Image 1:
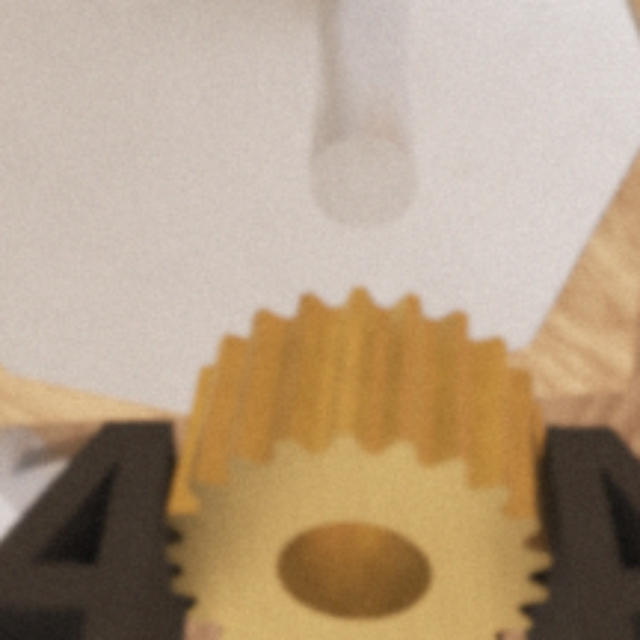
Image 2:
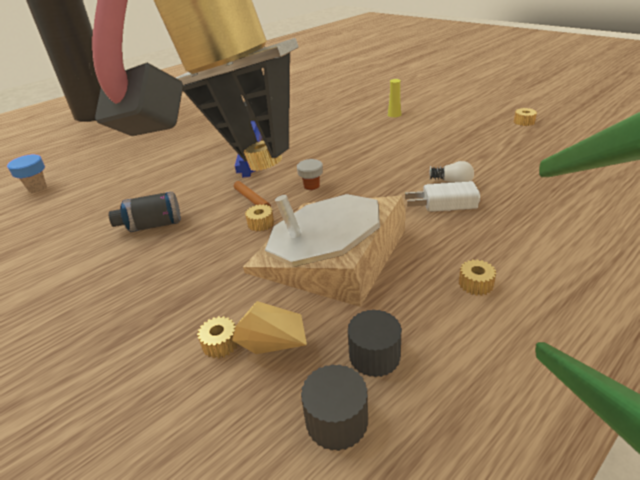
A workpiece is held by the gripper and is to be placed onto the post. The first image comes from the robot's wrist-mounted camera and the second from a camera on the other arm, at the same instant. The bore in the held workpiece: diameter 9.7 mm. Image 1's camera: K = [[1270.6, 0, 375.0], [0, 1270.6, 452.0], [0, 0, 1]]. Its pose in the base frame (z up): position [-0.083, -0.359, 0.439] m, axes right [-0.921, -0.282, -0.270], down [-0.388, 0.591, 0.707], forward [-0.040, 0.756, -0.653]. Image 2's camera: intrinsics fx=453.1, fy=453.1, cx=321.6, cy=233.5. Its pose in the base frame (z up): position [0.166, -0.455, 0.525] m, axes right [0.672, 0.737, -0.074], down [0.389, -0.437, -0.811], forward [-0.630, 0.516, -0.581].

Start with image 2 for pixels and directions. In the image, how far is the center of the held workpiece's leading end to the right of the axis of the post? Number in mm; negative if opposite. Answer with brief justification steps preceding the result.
Leading end at [266, 163], post at [280, 197]
Gap along the axis ≈ 28.7 mm
Pushed straight on, it lands at [280, 197]
Its miss has a component of 0.0 px left
Scale that way ≈ 1.34 px/mm
Offset = 0.0 / 1.34 = 0.0 mm
Final answer: 0.0
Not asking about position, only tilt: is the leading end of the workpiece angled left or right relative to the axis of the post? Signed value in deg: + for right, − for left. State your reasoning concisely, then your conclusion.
Leading end at [266, 163]
10 mm back along its center line: [261, 150]
If it were straight, that would be at [261, 150]
The difference has a component of 0.6 px right
At about 1.41 px/mm, that's 0.6 / 1.41 = 0.4 mm
Its rear end leans asin(0.4 / 10) = 2° that way, so its leading end points left
Final answer: -2
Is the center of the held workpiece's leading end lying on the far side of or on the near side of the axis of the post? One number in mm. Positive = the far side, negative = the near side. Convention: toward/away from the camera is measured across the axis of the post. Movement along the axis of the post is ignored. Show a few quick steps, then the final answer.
Image 2: leading end at [266, 163], post at [280, 197]
Image 1: leading end at [366, 424], post at [363, 183]
Let g be the gap along the axis, d the offset away from image 2's camera, and s the offset to the right in image 2
s ≈ 0.0 mm
In image 2 it looks 27.0 mm out along the axis: 0.94 g + 0.35 d = 27.0
In image 1 it looks 0.1 mm across the axis (right is positive): 0.71 d - 0.7 s = 0.1
Solving: g = 28.7 mm, d = 0.1 mm
Final answer: 0.1
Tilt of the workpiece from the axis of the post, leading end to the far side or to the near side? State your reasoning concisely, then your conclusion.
If it were straight, the workpiece would be seen about 74° from end-on
It's seen about 71° from end-on
Its rear end leans 74 - 71 = 3° to the near side, so its leading end points to the far side
Final answer: Far side
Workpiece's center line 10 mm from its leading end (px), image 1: [357, 535]
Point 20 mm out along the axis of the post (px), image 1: [364, 340]
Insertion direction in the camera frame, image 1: [-0.01, -0.72, 0.69]
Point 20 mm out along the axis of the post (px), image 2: [270, 174]
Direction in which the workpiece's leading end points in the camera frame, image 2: [0.27, 0.83, 0.49]
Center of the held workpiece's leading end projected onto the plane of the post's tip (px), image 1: [365, 184]
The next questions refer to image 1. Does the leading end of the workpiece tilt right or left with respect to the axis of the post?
Right
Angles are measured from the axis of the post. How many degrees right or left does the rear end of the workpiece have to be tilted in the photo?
4° right.
